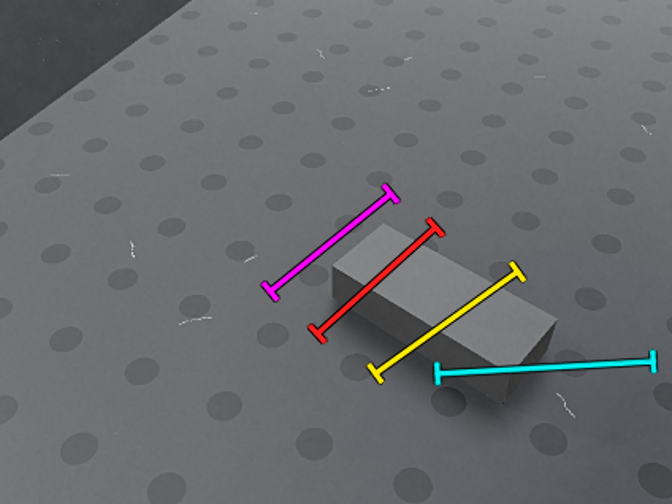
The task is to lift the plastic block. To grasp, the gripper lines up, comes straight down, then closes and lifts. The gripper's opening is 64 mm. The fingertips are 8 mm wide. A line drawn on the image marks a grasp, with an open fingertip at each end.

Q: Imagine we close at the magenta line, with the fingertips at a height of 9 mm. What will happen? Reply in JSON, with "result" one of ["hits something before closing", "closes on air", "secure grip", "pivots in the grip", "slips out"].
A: {"result": "closes on air"}
